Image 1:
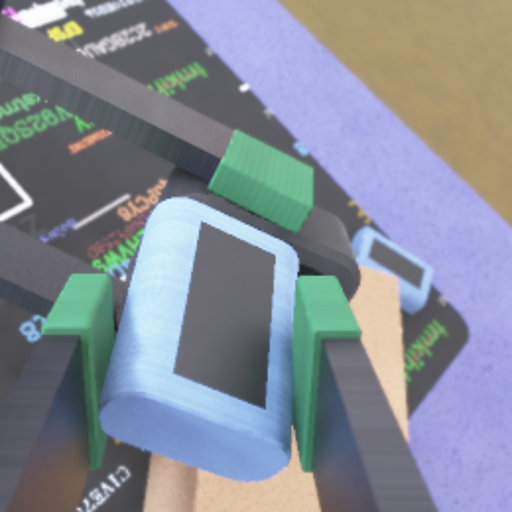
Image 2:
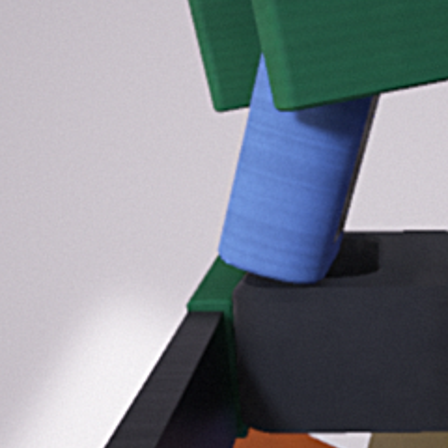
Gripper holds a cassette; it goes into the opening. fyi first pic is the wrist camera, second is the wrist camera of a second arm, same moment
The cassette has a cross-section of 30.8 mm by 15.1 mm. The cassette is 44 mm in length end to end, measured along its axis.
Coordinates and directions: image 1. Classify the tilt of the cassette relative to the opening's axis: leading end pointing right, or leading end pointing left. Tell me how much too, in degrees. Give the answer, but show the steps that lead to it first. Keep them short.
Leading end at (222,244)
30 mm back along its center line: (204,367)
If it were straight, that would be at (224,333)
The difference has a component of 22.7 px left
At about 6.15 px/mm, that's 22.7 / 6.15 = 3.7 mm
Its back end leans asin(3.7 / 30) = 7° that way, so its leading end points right
So: 7 deg right
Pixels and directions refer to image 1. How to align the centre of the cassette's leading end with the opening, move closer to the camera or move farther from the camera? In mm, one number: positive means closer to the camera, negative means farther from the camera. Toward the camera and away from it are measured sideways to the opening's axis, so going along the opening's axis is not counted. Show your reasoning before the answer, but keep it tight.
Image 1: leading end at (222,244), opening at (253,284)
Image 2: leading end at (283,252), opening at (332,252)
Let g be the gap along the axis, d the offset away from image 1's camera, and s the offset to the right in image 1
s ≈ -5.8 mm
In image 1 it looks -8.3 mm out along the axis: 0.52 g + 0.85 d + 0.03 s = -8.3
In image 2 it looks 0.2 mm out along the axis: 0.98 g + 0.09 d + 0.2 s = 0.2
Solving: g = 2.4 mm, d = -11.0 mm
So: -11.0
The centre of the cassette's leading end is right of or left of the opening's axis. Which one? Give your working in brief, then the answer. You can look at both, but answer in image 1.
Leading end at (222,244), opening at (253,284)
Gap along the axis ≈ 2.4 mm
Pushed straight in, it lands at (222,239)
Its miss has a component of 28.3 px left
Scale that way ≈ 4.91 px/mm
Offset = 28.3 / 4.91 = 5.8 mm
So: left
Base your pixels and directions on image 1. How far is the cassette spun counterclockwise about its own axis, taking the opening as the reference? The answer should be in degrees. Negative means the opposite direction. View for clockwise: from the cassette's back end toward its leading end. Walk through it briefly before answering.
Across its leading end, its midline runs from (154,213) to (287,274)
Matched to the opening, that would run from (152,216) to (289,271)
So it's rolled about 3° clockwise
So: -3
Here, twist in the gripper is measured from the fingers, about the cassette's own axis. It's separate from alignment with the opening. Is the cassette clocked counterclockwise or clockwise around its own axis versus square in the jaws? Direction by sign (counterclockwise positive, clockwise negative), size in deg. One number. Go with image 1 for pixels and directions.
-27
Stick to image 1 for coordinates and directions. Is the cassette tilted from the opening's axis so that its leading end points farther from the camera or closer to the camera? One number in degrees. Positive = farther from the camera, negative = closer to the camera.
-15
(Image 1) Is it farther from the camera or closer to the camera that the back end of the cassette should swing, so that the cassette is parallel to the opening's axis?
closer
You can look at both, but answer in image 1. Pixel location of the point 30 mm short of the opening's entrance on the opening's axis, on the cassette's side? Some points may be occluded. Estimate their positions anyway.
(261,375)
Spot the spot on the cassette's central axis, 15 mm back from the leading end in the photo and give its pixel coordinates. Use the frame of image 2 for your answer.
(307,157)
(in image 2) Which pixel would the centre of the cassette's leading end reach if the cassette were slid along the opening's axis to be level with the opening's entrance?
(284,268)
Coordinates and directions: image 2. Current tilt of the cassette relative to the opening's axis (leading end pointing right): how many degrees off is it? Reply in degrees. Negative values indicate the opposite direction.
-17
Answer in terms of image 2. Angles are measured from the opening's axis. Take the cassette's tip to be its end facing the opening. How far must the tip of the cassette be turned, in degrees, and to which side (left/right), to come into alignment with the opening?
17 degrees, right
